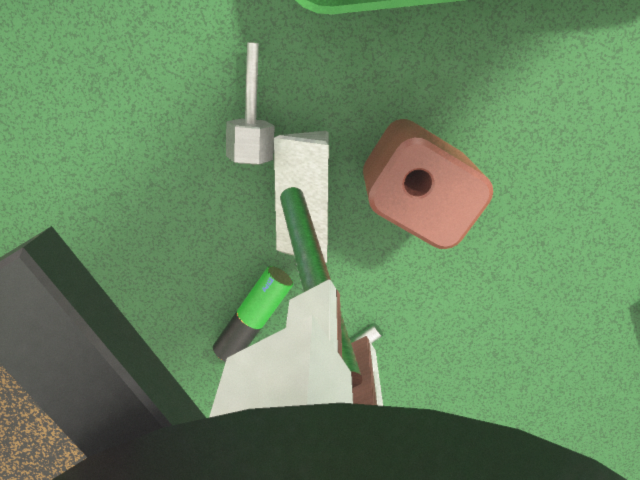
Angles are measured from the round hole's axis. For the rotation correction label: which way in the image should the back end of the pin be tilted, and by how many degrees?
Left, 9°

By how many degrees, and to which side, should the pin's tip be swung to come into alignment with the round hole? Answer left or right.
9 degrees, right

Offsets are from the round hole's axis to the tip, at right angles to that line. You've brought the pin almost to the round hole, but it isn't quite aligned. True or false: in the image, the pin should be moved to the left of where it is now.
False

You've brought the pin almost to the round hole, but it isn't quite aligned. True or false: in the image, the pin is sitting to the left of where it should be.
True

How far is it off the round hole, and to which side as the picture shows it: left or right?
42.7 mm to the left

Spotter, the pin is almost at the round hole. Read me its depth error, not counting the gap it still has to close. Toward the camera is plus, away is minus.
+11.5 mm

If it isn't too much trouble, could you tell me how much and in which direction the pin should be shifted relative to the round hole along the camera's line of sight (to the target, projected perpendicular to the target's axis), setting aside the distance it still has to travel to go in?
11.5 mm away from the camera

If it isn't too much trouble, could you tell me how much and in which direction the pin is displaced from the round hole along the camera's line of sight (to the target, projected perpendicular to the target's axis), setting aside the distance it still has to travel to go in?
11.5 mm toward the camera

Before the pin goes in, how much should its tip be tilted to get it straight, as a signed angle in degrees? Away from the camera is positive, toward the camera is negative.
+19°

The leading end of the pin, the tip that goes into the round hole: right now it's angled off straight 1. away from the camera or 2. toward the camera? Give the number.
2
